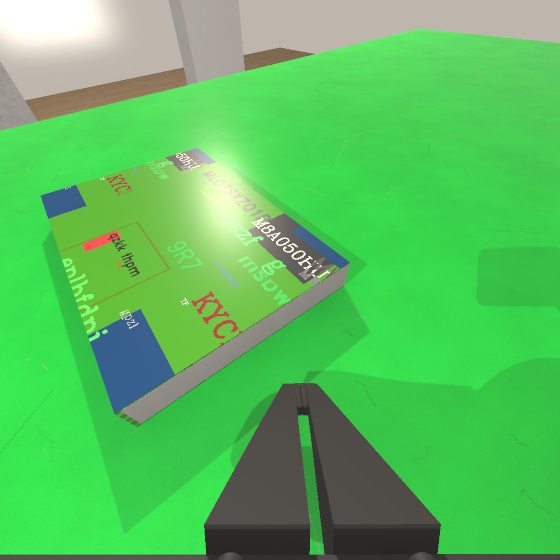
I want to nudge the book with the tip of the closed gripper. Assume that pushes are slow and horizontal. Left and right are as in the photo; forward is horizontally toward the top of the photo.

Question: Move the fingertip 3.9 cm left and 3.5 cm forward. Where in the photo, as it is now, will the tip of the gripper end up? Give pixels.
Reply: (222, 318)

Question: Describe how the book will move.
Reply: It slides along with almost no turn.
